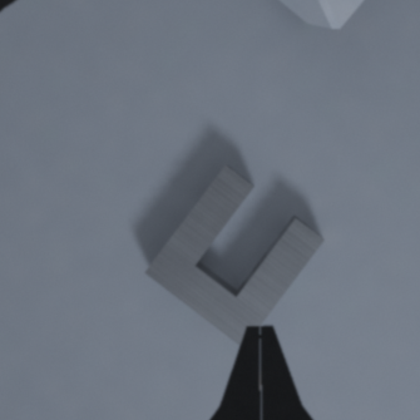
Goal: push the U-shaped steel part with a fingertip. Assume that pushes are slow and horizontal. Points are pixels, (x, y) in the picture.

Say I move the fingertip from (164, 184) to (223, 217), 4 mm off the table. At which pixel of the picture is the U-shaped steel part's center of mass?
(230, 260)

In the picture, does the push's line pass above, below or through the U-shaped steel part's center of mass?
Above it

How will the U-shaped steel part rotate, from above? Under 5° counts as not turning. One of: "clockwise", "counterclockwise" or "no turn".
clockwise
